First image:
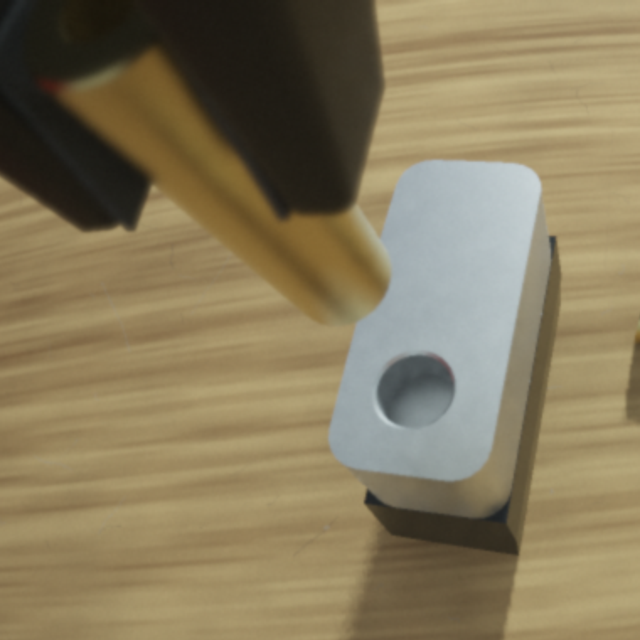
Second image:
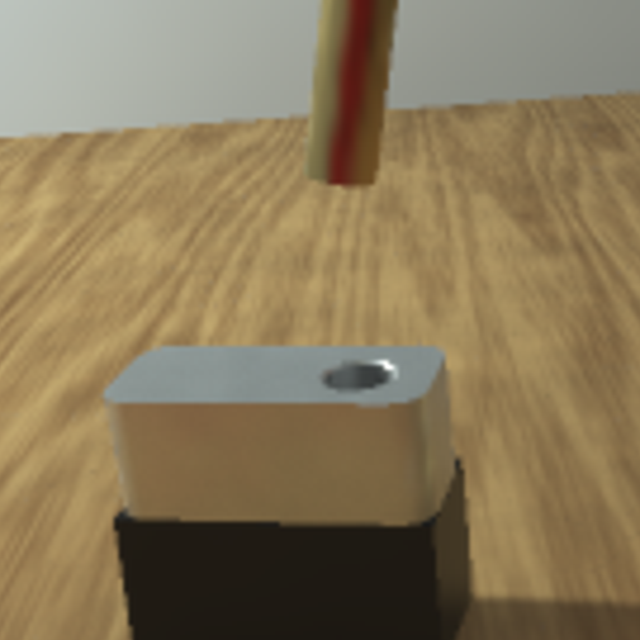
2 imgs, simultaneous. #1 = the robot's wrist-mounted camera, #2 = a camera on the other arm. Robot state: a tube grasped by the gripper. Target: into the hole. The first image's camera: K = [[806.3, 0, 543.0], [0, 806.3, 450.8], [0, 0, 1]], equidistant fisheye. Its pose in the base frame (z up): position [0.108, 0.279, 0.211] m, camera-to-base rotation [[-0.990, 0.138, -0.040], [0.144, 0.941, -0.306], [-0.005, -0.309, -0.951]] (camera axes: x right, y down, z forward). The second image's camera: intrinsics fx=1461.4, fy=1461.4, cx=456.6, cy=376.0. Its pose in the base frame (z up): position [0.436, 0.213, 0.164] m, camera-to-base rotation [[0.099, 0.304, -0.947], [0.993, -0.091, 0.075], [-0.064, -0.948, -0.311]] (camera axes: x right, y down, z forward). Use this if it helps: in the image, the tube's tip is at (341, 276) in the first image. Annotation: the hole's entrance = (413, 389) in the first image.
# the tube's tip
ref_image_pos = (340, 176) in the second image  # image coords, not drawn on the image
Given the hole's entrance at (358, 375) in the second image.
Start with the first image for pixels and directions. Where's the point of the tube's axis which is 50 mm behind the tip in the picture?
(193, 108)
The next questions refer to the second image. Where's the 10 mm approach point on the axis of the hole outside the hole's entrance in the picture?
(353, 333)
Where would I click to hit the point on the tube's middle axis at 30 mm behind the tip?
(355, 33)
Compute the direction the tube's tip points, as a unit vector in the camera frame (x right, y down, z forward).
[-0.13, 0.92, 0.36]
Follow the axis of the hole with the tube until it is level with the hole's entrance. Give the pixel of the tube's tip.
(362, 374)
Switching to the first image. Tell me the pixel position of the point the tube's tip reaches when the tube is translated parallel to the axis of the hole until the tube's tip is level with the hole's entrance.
(412, 394)
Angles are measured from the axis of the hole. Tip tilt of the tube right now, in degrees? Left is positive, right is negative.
+2°
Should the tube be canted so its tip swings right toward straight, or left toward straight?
Right
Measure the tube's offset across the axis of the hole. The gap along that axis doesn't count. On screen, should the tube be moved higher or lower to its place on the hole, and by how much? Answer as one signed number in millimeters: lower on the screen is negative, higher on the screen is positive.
+1.0 mm
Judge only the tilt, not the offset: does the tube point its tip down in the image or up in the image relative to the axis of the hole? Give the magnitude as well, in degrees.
Up, 12°
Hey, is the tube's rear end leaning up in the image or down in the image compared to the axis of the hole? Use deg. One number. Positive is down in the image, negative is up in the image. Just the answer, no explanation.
12
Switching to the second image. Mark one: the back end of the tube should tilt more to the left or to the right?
left
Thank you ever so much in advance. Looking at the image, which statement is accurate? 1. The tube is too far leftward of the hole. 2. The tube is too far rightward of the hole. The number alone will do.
2
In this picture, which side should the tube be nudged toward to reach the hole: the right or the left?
It should be nudged toward the left.
